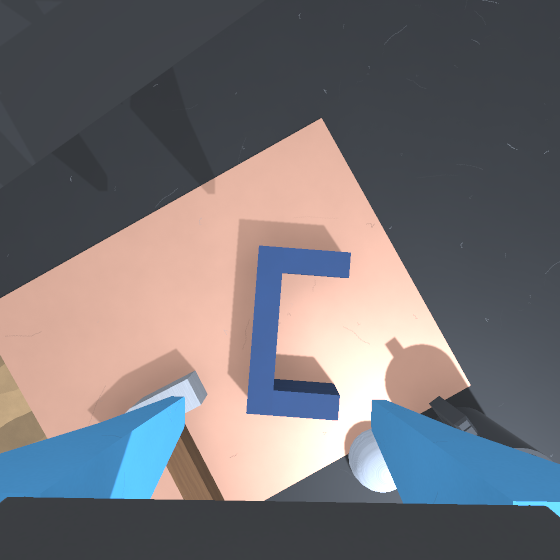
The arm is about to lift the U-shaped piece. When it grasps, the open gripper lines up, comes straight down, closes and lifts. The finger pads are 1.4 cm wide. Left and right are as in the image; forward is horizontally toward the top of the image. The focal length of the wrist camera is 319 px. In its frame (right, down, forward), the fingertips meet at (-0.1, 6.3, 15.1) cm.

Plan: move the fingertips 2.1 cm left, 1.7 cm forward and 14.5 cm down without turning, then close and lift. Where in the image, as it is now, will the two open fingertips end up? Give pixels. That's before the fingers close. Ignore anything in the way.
(209, 327) and (304, 328)

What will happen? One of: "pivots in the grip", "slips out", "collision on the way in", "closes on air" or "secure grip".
secure grip
